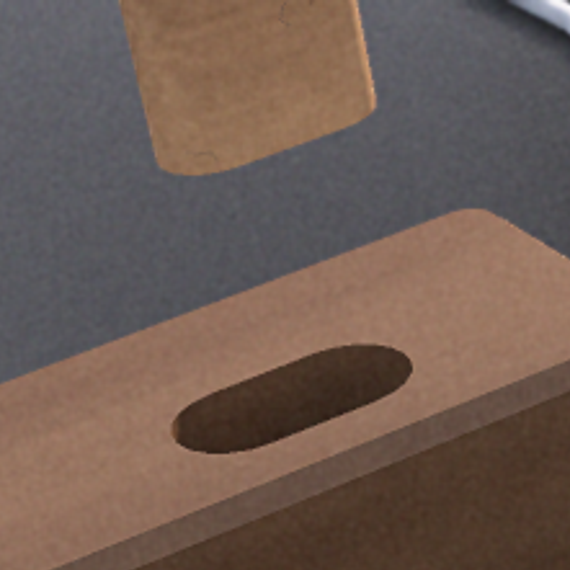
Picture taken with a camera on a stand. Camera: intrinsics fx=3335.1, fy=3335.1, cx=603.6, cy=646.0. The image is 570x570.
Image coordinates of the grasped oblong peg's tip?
(267, 130)

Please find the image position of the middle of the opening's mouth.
(292, 397)

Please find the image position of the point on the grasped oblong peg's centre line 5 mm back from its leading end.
(251, 60)

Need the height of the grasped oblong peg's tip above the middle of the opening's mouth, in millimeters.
19.2 mm

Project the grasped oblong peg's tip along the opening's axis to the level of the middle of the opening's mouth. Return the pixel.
(321, 385)

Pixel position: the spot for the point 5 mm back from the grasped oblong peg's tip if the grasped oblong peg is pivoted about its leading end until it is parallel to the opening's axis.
(251, 60)

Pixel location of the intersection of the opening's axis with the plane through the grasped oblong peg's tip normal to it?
(235, 142)

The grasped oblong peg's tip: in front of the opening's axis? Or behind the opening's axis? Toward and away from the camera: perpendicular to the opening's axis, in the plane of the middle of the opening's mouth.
behind

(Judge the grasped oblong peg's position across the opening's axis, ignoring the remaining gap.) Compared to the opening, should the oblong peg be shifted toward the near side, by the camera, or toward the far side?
Toward the near side, 0.9 mm.

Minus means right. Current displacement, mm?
-2.2 mm

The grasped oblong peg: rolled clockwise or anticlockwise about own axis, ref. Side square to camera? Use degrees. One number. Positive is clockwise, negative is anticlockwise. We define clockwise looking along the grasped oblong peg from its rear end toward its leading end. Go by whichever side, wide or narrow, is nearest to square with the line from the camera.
-21

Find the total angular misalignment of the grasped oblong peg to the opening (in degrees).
0 degrees
